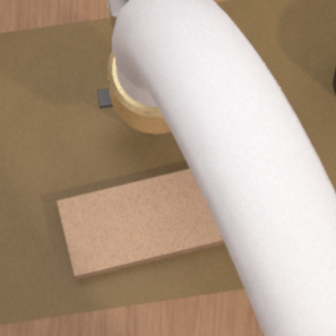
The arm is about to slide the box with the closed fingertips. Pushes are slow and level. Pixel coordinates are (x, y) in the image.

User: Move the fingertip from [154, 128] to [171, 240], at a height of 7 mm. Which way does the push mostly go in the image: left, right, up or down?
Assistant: down

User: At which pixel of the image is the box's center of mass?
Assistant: [143, 221]

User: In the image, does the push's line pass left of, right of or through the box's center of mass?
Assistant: Right of it

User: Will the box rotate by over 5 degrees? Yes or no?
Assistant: Yes
